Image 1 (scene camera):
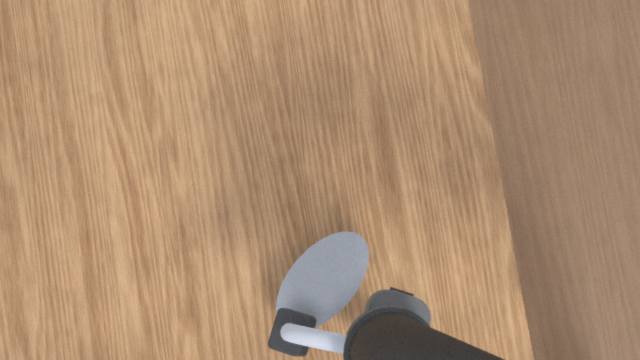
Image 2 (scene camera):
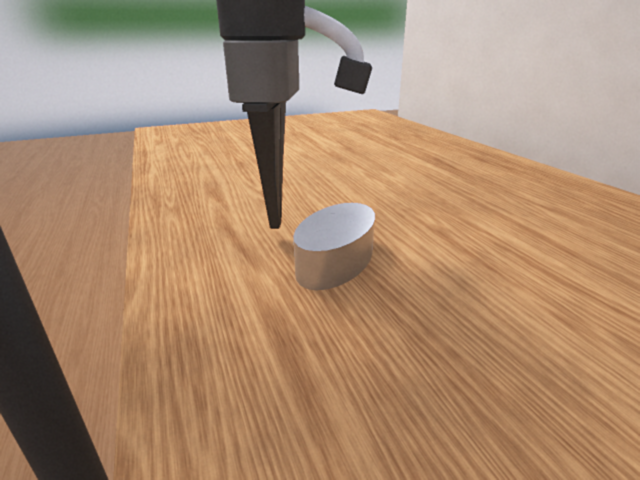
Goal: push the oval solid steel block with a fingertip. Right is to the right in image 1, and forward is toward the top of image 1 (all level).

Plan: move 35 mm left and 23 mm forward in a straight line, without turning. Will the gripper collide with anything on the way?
Yes.
